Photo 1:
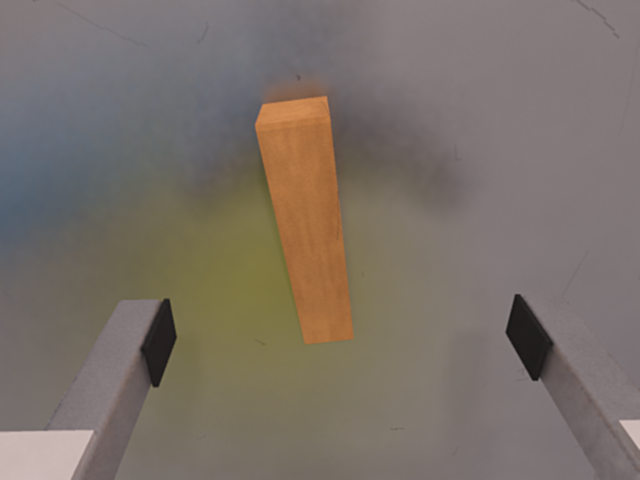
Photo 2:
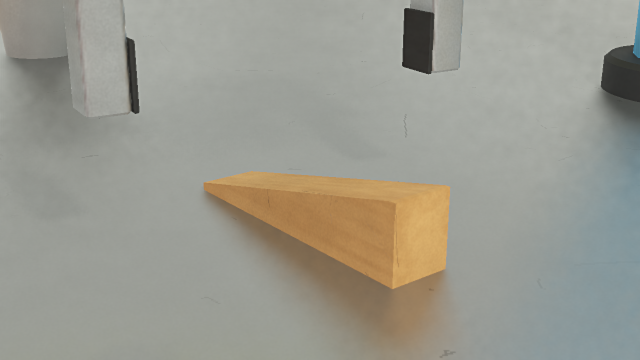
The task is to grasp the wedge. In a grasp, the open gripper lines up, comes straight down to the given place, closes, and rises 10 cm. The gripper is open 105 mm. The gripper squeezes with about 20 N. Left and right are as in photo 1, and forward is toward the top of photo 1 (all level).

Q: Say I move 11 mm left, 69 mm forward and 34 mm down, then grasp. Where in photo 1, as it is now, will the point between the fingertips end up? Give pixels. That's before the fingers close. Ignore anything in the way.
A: [305, 64]

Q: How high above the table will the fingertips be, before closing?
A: 15 mm

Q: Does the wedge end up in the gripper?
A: No.

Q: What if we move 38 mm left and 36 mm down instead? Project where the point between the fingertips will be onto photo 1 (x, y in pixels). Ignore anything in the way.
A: [236, 257]

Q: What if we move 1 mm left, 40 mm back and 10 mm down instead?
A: [335, 383]

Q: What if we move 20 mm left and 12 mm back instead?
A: [280, 345]

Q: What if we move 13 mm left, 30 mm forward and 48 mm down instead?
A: [301, 169]
